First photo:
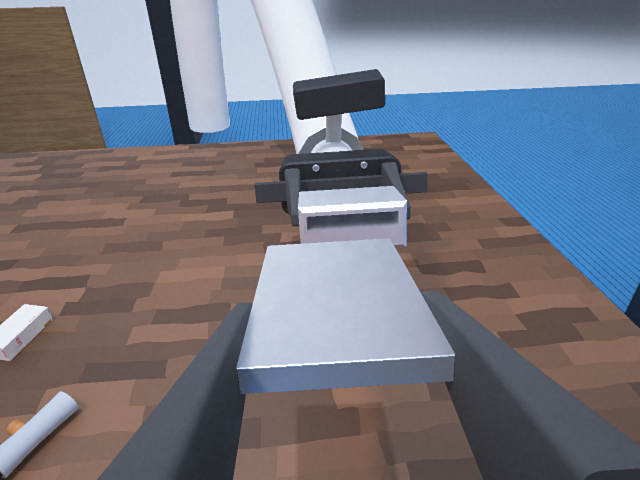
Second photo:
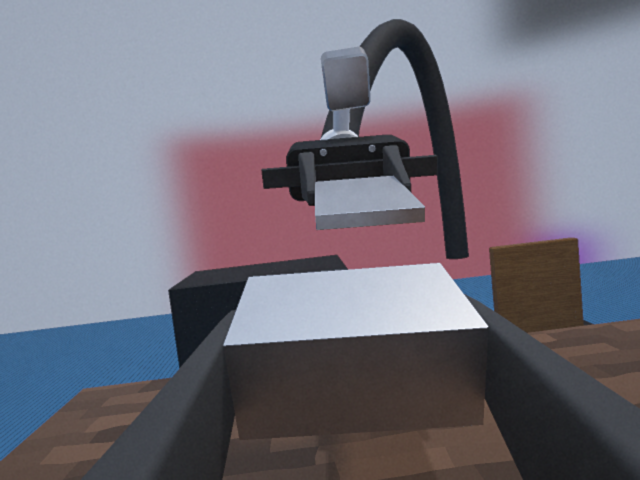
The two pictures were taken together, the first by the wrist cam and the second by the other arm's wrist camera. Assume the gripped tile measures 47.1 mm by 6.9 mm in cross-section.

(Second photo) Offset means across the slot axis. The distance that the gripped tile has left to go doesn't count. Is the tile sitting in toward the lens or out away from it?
in
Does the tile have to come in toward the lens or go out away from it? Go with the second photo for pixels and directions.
out
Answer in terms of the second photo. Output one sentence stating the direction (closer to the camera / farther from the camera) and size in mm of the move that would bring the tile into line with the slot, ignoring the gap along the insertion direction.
Move it 2.9 mm farther from the camera.
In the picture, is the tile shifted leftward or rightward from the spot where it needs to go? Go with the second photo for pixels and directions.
It's shifted rightward.
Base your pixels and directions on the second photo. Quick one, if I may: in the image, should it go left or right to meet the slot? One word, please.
left
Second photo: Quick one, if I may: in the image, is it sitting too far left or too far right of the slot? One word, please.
right
